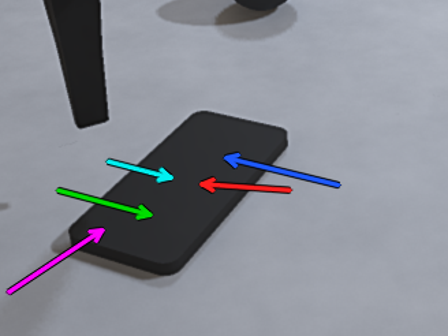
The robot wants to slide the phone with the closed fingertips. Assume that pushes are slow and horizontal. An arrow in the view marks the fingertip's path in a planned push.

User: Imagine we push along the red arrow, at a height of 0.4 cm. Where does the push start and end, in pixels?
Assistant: From (289, 190) to (202, 184)

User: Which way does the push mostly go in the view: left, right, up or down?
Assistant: left

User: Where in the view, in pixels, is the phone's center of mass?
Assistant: (186, 183)

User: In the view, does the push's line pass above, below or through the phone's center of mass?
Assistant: Through it

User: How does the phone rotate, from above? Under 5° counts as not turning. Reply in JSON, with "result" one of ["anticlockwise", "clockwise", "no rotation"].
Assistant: {"result": "no rotation"}
